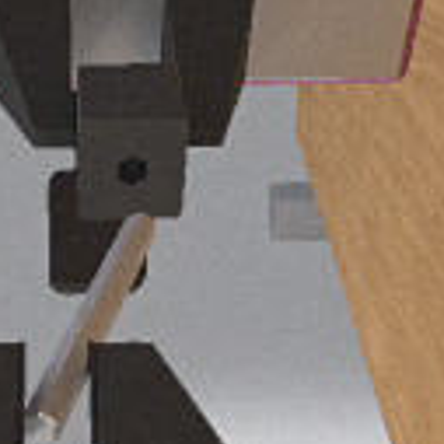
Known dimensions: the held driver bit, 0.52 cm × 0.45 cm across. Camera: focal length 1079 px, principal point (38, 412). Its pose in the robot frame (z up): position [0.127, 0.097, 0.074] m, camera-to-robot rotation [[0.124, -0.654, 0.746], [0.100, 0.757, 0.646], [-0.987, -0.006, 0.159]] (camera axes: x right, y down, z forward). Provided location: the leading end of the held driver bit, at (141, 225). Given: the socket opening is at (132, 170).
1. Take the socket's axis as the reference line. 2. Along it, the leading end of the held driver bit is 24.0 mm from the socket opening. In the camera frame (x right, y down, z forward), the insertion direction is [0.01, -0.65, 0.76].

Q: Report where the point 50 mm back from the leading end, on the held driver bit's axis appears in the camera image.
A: (43, 421)

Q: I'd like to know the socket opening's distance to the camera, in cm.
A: 19.2 cm

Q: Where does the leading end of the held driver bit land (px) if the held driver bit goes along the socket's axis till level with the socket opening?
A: (132, 153)

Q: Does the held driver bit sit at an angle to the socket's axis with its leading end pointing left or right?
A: Right

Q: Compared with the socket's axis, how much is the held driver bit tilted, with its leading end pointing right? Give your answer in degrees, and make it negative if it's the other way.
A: 17

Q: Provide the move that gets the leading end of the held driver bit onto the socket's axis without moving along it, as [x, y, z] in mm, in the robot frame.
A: [0.0, 3.3, 0.2]

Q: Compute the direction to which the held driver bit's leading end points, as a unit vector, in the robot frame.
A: [0.98, 0.06, -0.18]

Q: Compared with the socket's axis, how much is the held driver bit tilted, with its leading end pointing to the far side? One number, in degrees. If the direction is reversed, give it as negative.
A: 5

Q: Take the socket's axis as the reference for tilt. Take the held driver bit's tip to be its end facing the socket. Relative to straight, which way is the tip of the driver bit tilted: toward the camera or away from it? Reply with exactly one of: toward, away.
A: away

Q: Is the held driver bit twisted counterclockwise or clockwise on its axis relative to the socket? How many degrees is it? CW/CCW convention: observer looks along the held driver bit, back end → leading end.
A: Can't tell exactly from this view: somewhere between 25° clockwise and 5° counterclockwise. A closer look or another angle would help.

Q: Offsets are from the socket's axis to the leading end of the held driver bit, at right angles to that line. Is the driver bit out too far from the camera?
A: No

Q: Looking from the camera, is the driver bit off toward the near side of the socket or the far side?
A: Near side

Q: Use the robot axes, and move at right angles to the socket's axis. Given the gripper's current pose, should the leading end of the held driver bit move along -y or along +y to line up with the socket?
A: +y
